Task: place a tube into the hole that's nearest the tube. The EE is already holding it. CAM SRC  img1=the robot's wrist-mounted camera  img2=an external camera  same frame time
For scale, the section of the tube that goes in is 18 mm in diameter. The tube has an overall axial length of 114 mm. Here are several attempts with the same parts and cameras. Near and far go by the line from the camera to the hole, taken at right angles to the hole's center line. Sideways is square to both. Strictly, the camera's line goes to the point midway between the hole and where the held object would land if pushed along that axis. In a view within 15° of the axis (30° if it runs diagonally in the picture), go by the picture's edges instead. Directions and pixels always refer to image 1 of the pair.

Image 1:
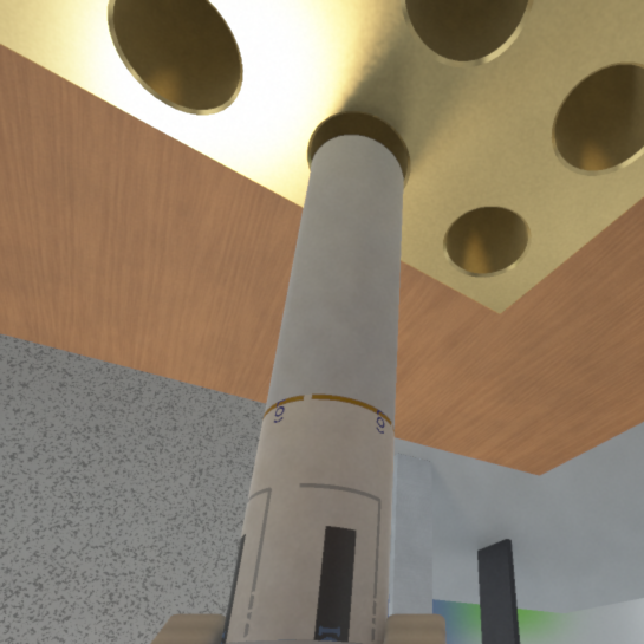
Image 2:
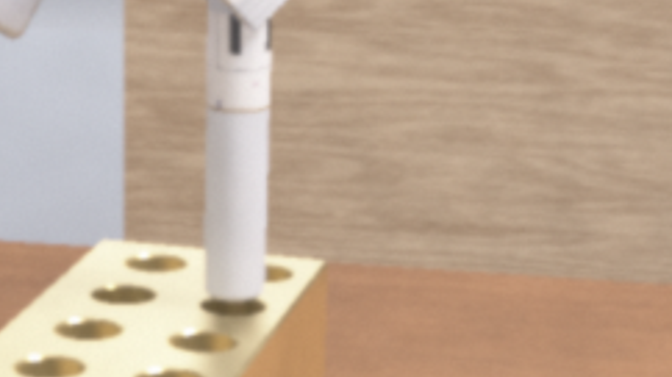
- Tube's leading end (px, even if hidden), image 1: (357, 177)

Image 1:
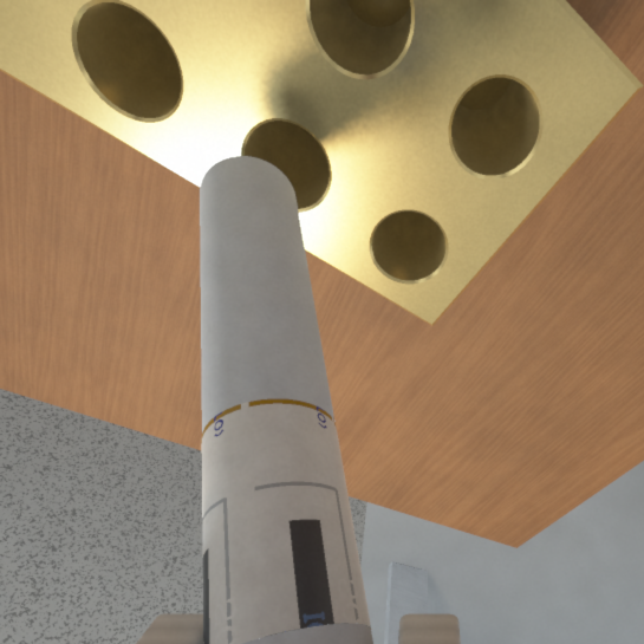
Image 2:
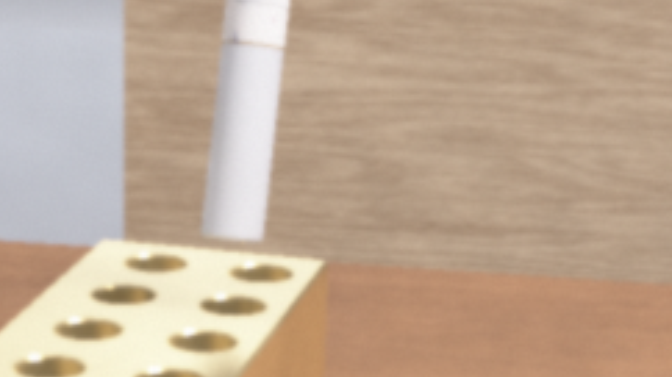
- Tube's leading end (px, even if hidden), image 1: (249, 198)

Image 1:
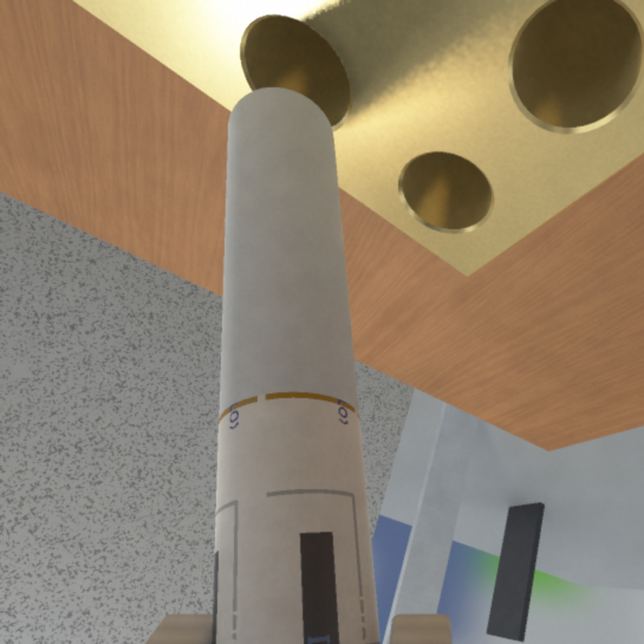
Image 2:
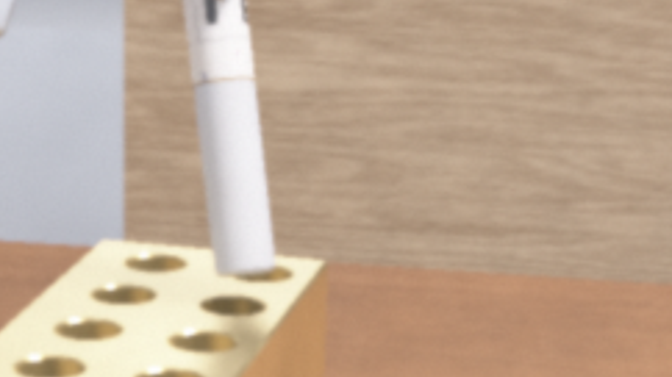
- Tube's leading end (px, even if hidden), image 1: (282, 135)

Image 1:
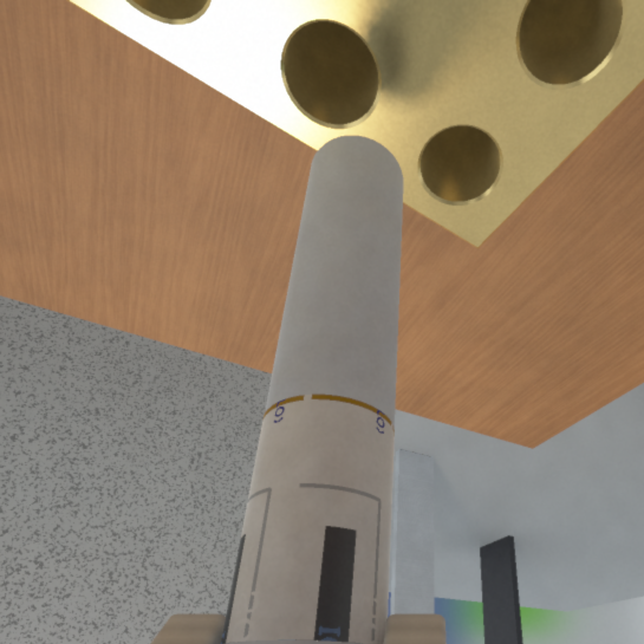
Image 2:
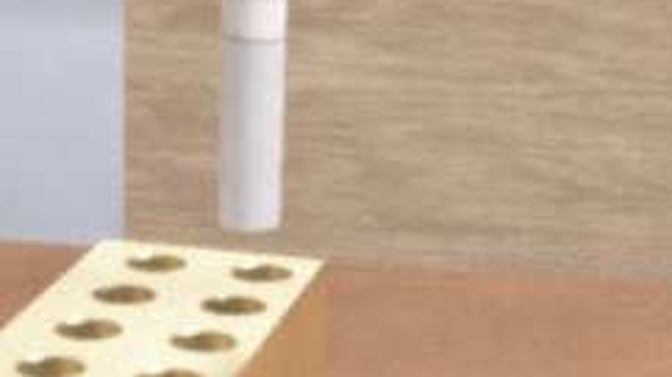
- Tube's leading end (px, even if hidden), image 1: (357, 177)

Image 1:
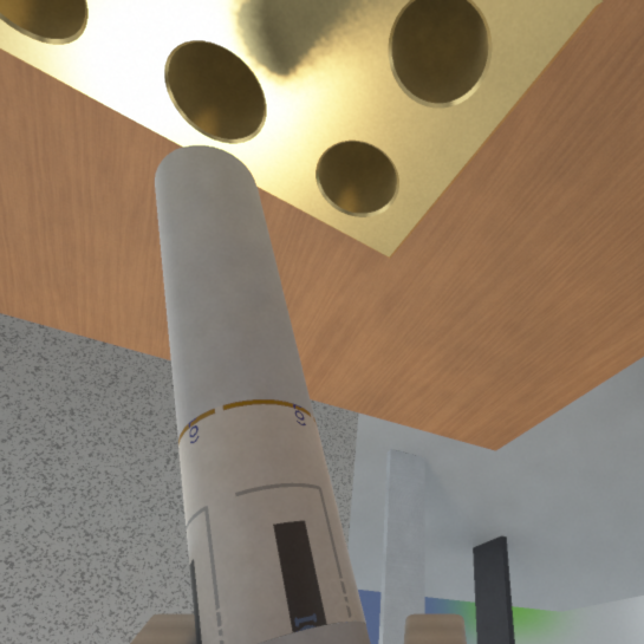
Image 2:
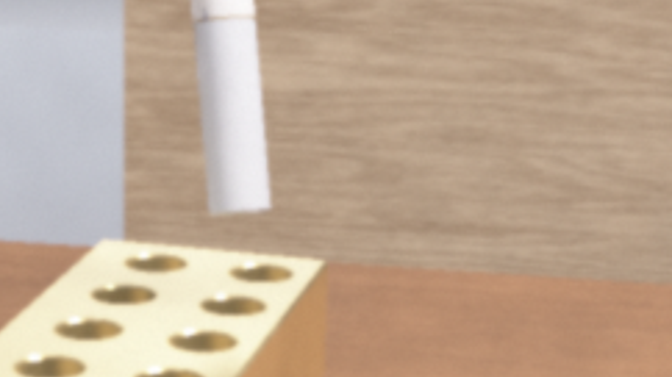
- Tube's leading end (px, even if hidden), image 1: (208, 188)

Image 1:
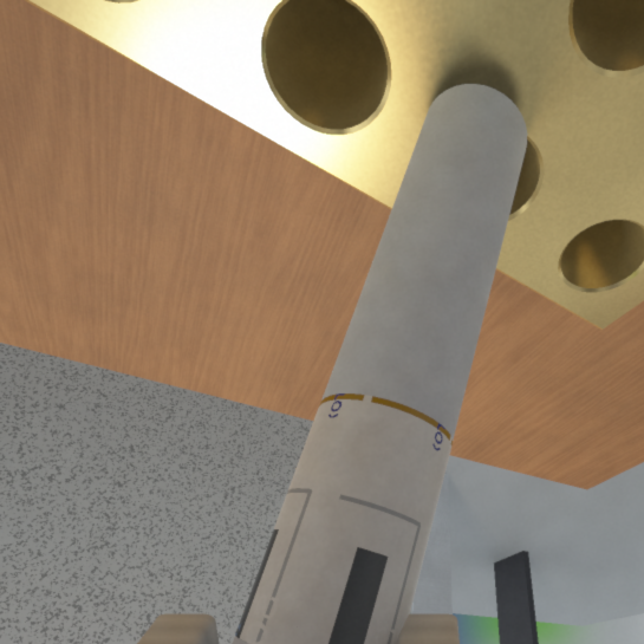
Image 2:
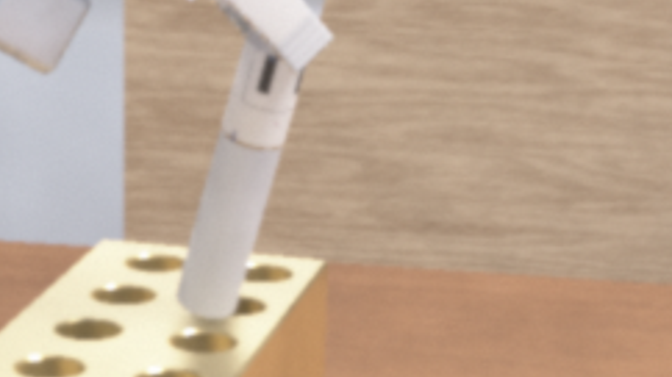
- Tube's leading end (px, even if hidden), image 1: (476, 133)
